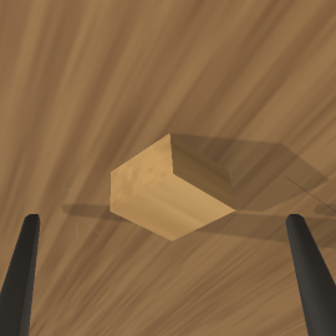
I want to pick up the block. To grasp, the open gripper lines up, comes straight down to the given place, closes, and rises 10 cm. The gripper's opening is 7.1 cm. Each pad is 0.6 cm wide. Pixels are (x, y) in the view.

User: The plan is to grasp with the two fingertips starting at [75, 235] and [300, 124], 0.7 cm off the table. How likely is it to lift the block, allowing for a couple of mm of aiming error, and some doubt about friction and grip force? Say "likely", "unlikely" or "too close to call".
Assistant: likely
